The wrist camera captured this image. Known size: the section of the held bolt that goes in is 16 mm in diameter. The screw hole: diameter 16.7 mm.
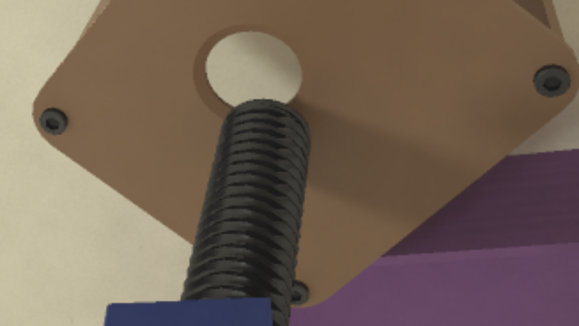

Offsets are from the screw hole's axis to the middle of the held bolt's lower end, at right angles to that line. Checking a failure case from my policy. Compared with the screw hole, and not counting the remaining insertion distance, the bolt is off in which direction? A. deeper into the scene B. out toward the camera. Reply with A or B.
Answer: A
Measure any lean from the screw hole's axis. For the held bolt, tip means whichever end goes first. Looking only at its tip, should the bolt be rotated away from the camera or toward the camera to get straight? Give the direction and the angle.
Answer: Away from the camera, 4°
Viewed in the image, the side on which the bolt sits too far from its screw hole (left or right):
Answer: Right
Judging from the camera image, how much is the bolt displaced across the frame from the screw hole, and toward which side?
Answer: 4.4 mm toward the right
